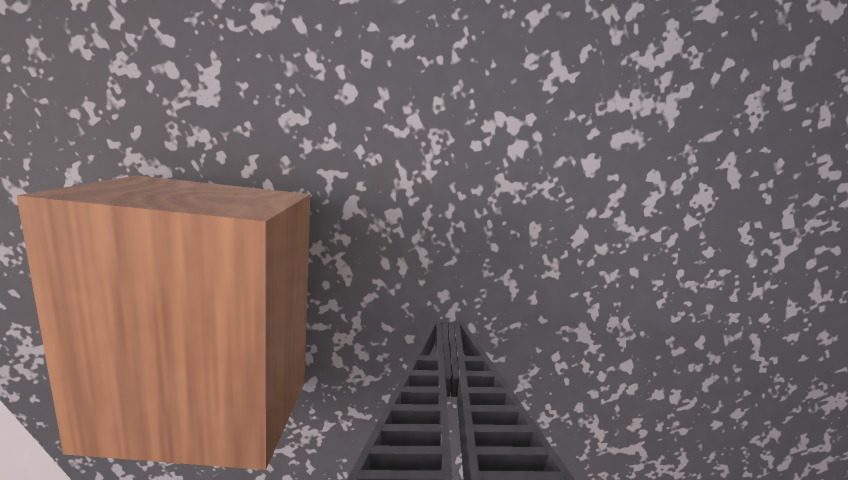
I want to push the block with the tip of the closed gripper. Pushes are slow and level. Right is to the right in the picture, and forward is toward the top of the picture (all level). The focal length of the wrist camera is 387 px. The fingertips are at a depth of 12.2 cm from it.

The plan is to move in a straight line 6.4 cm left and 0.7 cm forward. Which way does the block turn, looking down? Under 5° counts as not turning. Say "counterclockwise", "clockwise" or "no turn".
no turn
